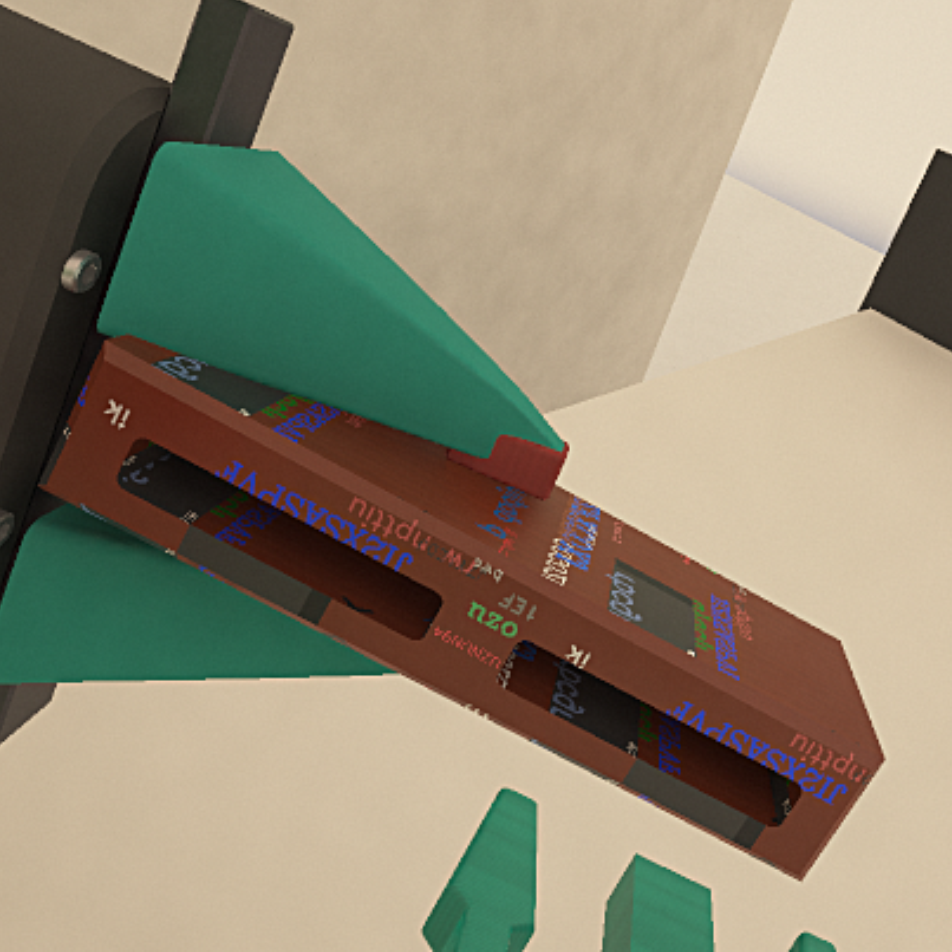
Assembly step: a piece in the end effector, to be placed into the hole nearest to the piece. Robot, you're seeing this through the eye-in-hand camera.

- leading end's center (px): (658, 891)
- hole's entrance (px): (651, 735)
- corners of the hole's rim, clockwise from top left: (520, 636), (806, 787), (777, 831), (493, 682)
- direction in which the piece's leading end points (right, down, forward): [0.01, -0.20, 0.98]
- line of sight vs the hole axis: 31 degrees
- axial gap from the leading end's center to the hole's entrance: 27.3 mm
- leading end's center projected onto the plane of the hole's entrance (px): (661, 721)
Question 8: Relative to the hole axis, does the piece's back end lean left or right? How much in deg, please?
0 degrees
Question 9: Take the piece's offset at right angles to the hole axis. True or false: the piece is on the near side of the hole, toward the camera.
True
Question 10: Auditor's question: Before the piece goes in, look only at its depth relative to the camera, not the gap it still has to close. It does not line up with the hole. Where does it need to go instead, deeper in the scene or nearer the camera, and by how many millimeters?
Deeper in the scene, 1.8 mm
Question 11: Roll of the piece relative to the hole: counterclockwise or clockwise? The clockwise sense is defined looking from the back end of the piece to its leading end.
counterclockwise
